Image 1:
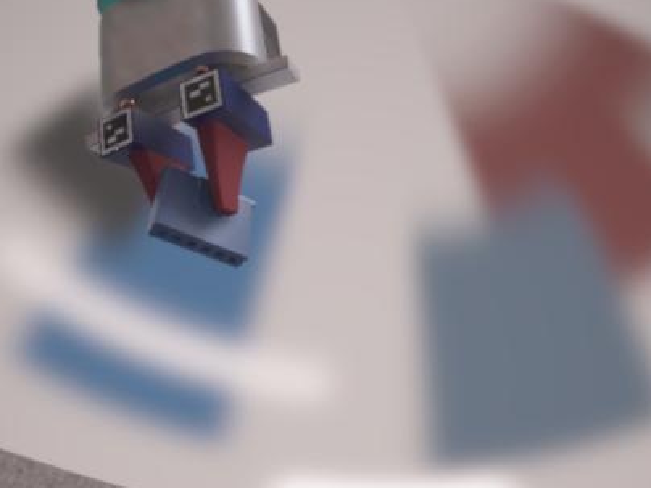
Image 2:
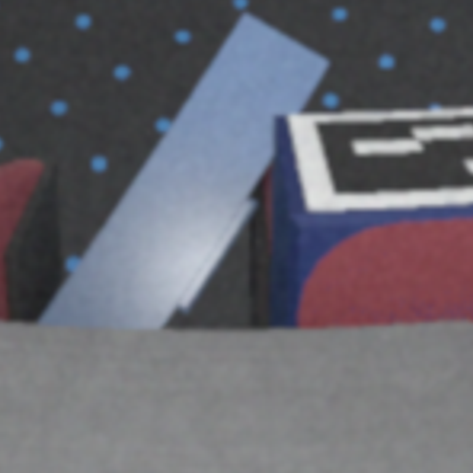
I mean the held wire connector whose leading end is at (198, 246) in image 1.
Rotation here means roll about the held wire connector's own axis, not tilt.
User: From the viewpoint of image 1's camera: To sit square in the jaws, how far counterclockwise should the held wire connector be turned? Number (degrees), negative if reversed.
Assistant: -32
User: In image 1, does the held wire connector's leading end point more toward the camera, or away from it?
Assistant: Toward
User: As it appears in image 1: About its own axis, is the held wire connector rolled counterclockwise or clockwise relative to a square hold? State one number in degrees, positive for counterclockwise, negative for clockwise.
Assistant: 32
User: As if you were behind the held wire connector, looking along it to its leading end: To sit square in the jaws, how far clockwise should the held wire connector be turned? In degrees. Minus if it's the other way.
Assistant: -32
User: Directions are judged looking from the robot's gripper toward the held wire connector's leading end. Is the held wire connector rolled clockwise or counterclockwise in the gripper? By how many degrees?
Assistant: 32° clockwise
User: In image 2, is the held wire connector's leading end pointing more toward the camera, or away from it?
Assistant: Away
